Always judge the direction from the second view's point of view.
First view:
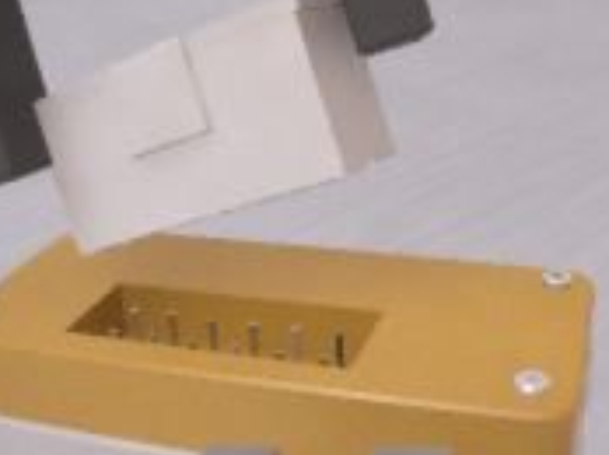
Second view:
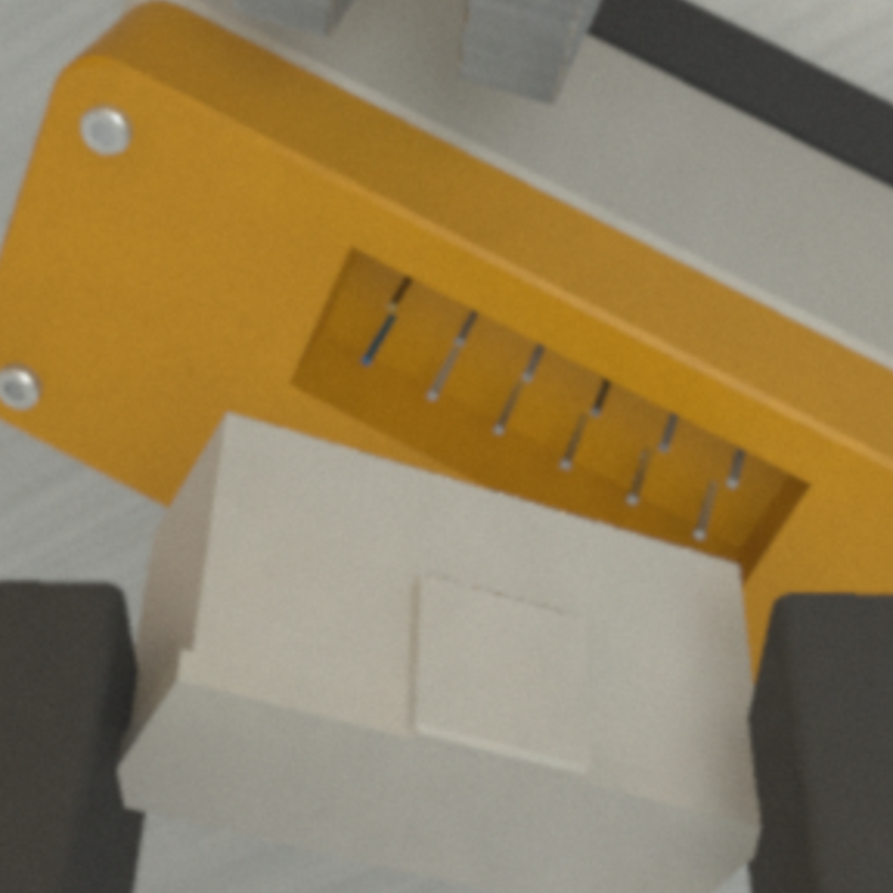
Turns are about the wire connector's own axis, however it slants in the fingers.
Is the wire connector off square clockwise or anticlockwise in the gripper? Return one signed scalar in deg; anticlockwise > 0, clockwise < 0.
-24.3

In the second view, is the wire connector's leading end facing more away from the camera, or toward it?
Away

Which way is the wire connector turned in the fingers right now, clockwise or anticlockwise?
Clockwise
